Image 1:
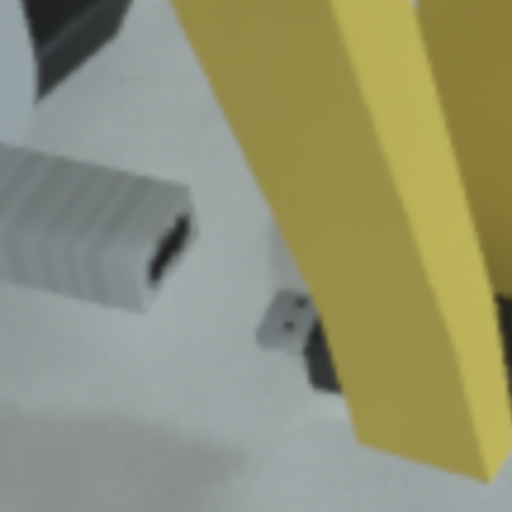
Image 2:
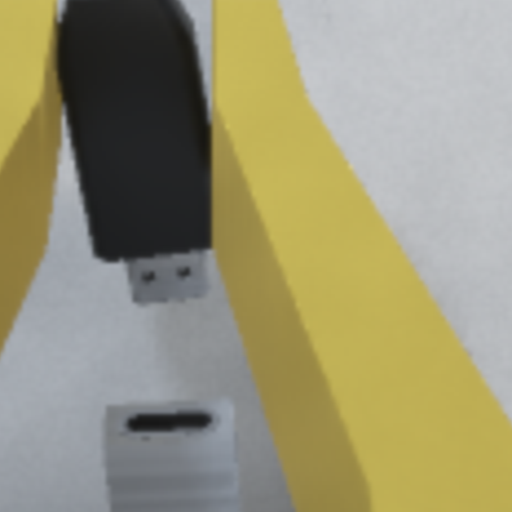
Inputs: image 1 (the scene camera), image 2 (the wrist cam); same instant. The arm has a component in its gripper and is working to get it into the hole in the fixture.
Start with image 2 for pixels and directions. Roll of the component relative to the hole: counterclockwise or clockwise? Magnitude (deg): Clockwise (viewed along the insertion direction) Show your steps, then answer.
Across its tip, its midline runs from [132, 300] to [210, 291]
Matched to the hole, that would run from [132, 300] to [210, 291]
So it's rolled about 0°
=> 0°
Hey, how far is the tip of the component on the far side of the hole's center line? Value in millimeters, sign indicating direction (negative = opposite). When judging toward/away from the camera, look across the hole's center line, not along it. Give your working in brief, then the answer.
Image 2: tip at [171, 296], hole at [168, 422]
Image 1: tip at [268, 317], hole at [167, 250]
Let g be the gap along the axis, d the offset away from image 2's camera, and s the offset to the right in image 2
s ≈ 1.6 mm
In image 2 it looks 13.1 mm out along the axis: 0.81 g + 0.58 d = 13.1
In image 1 it looks 4.6 mm across the axis (down is positive): 0.6 d + 0.8 s = 4.6
Solving: g = 12.2 mm, d = 5.5 mm
=> 5.5
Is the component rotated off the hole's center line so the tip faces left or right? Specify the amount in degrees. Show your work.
Tip at [171, 296]
30 mm back along its center line: [123, 35]
If it were straight, that would be at [147, 35]
The difference has a component of 24.3 px left
At about 10.22 px/mm, that's 24.3 / 10.22 = 2.4 mm
Its rear end leans asin(2.4 / 30) = 5° that way, so its tip points right
=> 5° right
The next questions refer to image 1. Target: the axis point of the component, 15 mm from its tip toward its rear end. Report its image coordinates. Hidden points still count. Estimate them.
[395, 340]
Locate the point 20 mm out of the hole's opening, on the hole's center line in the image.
[329, 288]
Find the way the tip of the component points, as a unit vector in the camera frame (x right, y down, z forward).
[-0.97, -0.16, 0.19]
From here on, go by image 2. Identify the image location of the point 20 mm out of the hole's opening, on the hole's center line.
[152, 260]
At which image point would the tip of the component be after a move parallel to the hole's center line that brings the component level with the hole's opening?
[180, 391]
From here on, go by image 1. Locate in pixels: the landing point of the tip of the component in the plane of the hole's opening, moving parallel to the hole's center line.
[170, 293]
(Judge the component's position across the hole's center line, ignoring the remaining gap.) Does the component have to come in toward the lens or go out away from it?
in
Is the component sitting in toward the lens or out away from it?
out
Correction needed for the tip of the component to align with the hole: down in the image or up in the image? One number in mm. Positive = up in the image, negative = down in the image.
4.6
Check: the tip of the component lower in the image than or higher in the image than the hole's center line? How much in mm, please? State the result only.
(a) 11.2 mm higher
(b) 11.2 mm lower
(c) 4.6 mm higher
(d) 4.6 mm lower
d
